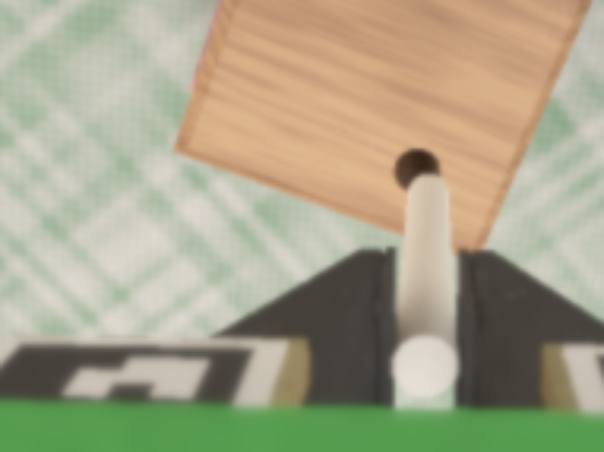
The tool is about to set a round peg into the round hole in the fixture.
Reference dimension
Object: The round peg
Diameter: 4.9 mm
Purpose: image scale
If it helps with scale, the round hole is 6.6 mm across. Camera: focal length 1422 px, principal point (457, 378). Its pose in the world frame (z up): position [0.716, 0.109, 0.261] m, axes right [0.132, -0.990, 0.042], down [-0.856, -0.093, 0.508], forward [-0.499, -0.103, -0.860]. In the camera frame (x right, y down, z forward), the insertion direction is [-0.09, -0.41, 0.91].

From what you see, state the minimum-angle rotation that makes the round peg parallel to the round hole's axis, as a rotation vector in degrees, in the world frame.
[5, -5, -1]

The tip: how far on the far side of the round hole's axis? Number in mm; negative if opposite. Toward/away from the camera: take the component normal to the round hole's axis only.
-4.2

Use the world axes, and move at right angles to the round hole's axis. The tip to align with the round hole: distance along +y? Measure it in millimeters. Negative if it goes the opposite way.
-0.7

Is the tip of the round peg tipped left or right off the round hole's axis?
right

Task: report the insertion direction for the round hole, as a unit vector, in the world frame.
[-0.11, 0.03, -0.99]

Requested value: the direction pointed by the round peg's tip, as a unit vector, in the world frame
[-0.20, -0.05, -0.98]

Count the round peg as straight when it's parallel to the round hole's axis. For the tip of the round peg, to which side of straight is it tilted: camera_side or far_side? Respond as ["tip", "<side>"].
["tip", "far_side"]

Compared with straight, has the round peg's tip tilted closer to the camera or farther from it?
Farther from the camera.

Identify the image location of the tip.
(428, 194)

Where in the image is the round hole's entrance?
(417, 171)

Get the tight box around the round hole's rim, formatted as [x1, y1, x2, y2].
[393, 148, 441, 194]

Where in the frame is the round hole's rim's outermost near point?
(412, 148)

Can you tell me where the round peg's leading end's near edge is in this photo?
(424, 175)

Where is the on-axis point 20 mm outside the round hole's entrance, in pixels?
(427, 215)

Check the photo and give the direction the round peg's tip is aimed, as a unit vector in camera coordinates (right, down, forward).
[-0.02, -0.32, 0.95]

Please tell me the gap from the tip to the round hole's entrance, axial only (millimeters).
24.9 mm

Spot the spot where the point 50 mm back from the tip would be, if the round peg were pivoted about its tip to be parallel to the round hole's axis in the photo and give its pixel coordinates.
(466, 358)

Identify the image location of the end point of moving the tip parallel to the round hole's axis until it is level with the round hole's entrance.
(415, 141)
